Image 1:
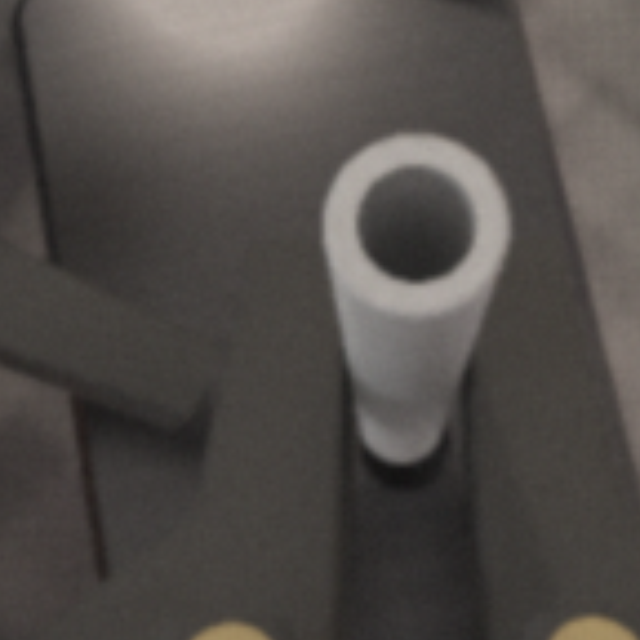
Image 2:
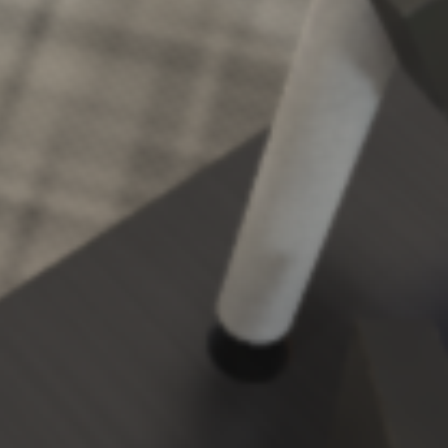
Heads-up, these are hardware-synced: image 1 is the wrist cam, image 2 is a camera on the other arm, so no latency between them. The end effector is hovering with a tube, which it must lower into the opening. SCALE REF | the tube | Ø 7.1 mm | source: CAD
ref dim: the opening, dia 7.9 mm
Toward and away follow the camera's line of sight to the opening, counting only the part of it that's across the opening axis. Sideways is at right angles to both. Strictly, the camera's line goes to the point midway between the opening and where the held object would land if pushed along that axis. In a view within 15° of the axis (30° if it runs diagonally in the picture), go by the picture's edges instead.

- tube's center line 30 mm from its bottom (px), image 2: [329, 98]
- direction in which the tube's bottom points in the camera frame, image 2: [-0.05, 0.60, 0.80]
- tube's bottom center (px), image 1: [401, 421]
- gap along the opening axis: 7.8 mm
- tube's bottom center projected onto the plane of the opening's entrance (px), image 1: [402, 432]
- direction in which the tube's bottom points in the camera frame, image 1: [0.00, 0.25, 0.97]
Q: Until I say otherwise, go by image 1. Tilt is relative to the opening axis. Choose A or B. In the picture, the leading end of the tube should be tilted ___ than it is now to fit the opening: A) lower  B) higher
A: A
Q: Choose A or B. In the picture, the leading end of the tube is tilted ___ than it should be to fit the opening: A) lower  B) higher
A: B
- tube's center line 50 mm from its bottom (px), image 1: [406, 351]
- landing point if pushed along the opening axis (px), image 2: [242, 352]
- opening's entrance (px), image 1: [405, 444]
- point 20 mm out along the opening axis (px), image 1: [404, 413]
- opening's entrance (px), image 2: [249, 346]
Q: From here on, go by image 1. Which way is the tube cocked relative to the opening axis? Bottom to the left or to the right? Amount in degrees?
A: left, 1 degree
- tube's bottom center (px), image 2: [254, 311]
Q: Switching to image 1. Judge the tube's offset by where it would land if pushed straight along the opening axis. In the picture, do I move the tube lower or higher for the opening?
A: Move it lower in the picture.
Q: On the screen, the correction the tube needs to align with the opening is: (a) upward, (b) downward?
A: (b) downward
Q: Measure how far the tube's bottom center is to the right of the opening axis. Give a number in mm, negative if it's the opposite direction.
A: -0.3
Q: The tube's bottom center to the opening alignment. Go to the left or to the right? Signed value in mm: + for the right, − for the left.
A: 0.3
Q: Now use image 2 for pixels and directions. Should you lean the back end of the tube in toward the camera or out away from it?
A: toward
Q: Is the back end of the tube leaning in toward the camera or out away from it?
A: away
